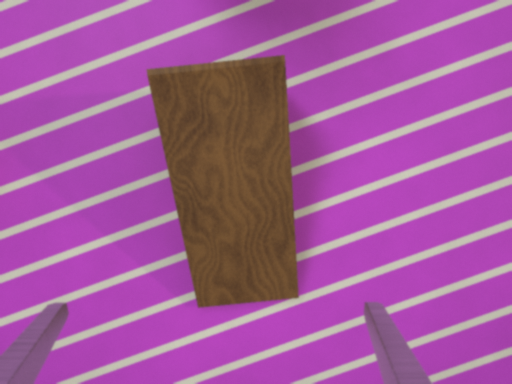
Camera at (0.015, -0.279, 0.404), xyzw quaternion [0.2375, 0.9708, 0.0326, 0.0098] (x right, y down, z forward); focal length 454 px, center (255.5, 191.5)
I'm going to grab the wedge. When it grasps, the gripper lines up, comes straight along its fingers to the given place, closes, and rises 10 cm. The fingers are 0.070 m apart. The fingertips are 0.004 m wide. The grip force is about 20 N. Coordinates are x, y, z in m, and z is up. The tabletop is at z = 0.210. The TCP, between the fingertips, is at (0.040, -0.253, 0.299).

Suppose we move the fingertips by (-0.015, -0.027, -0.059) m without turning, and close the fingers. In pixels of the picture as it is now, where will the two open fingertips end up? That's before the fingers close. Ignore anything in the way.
(137, 171) and (331, 171)

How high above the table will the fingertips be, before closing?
0.030 m

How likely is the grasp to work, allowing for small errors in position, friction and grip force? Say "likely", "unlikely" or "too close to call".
too close to call

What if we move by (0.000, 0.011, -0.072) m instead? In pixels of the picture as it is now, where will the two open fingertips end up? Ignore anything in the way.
(156, 272) and (333, 272)

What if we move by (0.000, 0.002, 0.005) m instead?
(64, 323) and (373, 322)

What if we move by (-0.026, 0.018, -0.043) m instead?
(217, 278) and (429, 277)

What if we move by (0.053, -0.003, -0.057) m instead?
(3, 316) and (194, 315)

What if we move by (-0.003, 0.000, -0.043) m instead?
(129, 262) and (341, 261)

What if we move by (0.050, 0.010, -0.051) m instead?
(19, 348) and (216, 347)

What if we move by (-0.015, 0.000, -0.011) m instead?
(135, 268) and (406, 267)

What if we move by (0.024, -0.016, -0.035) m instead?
(22, 263) and (246, 263)
